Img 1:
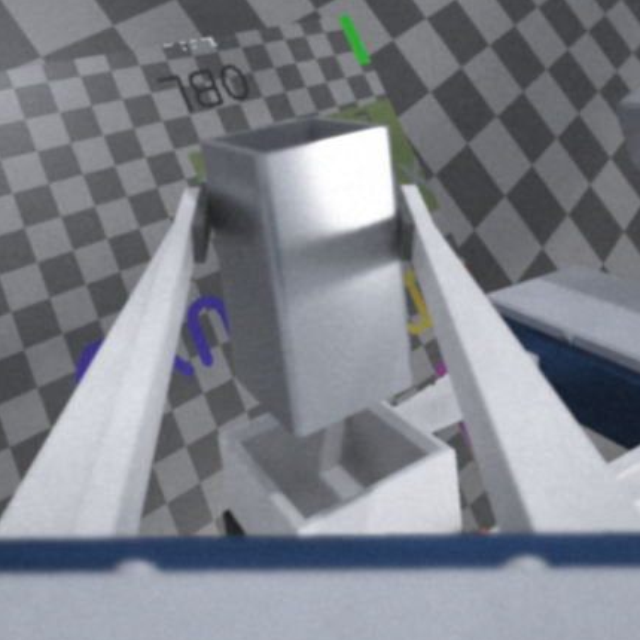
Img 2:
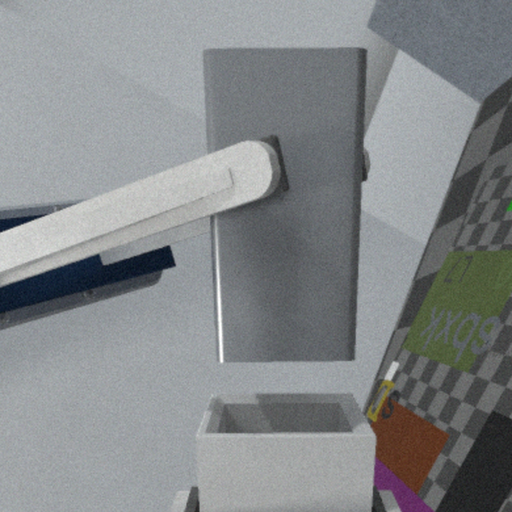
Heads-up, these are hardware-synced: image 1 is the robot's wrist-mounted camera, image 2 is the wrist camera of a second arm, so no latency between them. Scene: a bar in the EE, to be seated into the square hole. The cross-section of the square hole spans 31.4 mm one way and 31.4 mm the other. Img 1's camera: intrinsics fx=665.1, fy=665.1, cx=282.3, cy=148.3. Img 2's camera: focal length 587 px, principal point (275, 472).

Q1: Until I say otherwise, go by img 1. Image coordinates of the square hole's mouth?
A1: (329, 440)
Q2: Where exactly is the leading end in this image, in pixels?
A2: (321, 380)
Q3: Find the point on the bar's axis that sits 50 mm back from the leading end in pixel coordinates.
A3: (293, 161)
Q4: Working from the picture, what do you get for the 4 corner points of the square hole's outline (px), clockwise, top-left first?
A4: (238, 434), (348, 386), (429, 447), (304, 511)
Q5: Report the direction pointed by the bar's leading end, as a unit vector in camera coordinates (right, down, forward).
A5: [0.13, 0.97, 0.19]
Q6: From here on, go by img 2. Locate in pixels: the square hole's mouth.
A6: (283, 411)
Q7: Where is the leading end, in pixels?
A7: (284, 350)
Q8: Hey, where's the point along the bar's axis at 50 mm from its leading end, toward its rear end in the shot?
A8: (283, 105)
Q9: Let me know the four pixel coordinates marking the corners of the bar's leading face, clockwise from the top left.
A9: (225, 341), (340, 339), (356, 361), (215, 362)
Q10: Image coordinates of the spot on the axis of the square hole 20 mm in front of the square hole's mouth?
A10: (284, 328)
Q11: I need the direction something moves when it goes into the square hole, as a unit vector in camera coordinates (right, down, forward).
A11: [0.00, 0.93, 0.36]
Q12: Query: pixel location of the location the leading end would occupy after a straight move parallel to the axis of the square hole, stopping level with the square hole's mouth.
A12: (283, 411)
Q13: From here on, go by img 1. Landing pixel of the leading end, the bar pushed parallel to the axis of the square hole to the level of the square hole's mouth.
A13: (329, 440)
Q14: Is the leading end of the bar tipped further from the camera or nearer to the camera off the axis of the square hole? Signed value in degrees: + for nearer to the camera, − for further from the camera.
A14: -0.4
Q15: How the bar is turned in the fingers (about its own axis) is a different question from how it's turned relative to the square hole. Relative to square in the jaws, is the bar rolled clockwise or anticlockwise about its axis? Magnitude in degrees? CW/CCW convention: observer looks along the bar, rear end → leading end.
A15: Anticlockwise, 28.4°
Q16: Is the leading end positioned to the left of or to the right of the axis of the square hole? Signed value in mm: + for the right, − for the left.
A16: 0.1
